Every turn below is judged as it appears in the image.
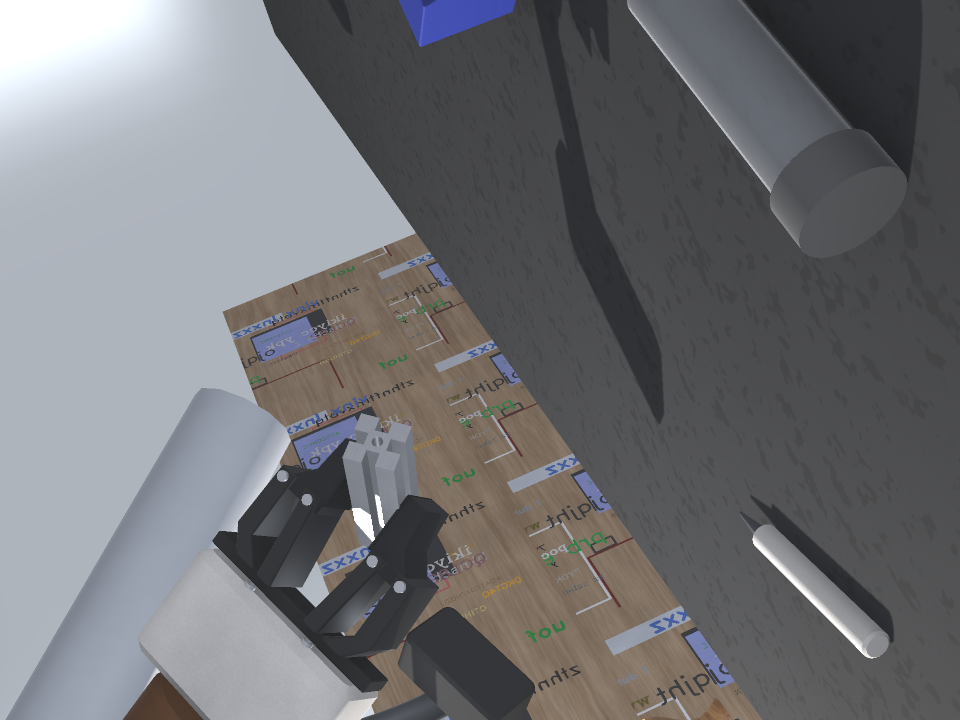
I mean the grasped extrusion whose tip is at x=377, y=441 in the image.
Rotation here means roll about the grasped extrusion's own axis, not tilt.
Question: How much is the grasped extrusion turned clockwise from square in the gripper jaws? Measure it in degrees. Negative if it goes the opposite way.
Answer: -28
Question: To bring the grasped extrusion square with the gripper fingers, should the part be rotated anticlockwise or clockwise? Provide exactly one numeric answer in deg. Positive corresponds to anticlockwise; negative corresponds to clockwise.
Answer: -28
